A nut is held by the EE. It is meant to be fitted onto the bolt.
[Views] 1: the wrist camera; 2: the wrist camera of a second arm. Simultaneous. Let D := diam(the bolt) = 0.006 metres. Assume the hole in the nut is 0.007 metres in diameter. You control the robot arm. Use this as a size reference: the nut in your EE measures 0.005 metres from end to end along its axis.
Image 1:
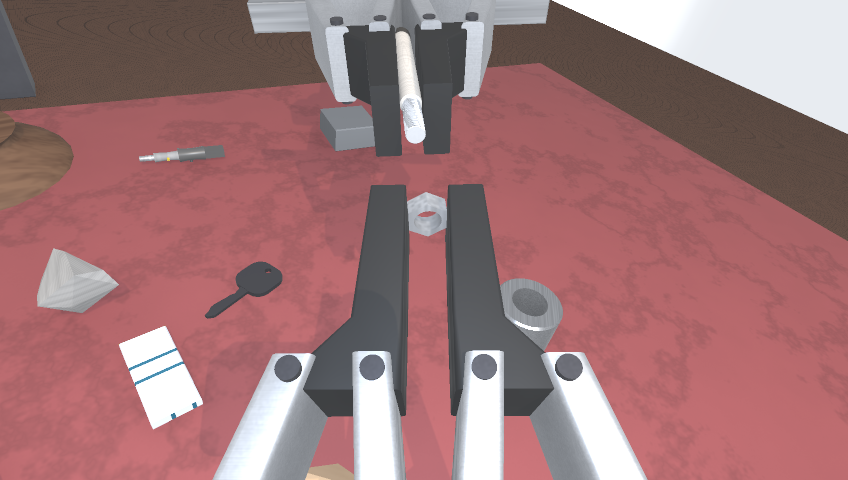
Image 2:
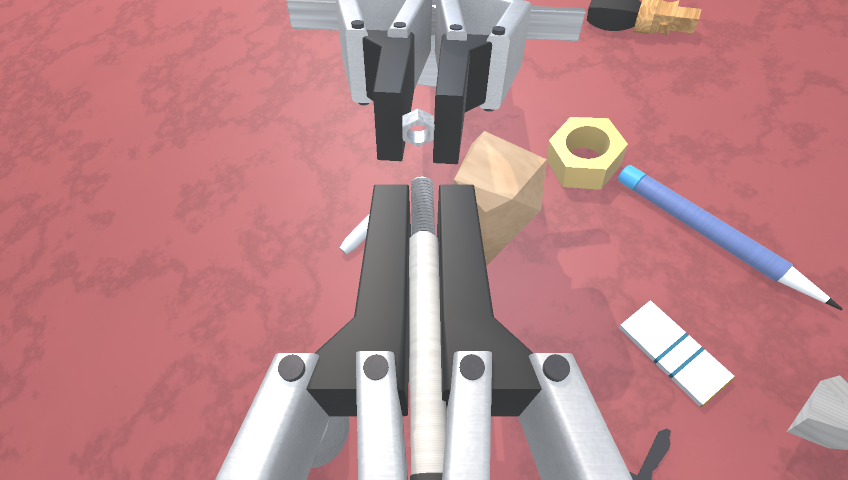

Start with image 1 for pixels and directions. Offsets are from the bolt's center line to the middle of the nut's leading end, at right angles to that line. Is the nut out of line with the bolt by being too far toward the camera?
No
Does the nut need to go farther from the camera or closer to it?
Closer to the camera, by 6.4 mm.
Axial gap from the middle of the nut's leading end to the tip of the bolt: 24.4 mm
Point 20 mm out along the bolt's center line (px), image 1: (422, 177)
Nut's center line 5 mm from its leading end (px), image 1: (427, 221)
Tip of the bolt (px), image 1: (415, 135)
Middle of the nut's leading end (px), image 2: (418, 134)
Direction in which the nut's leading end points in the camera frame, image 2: [0.03, 0.82, -0.57]
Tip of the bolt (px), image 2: (421, 183)
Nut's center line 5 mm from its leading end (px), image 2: (418, 123)
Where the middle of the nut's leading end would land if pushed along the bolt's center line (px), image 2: (420, 198)
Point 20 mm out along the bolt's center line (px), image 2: (420, 128)
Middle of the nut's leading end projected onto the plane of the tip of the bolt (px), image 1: (418, 153)
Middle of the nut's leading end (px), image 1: (425, 207)
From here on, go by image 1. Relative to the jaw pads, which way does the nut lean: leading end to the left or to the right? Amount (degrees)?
Left, 5 degrees
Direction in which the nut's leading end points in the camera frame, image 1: [-0.09, -0.73, 0.68]
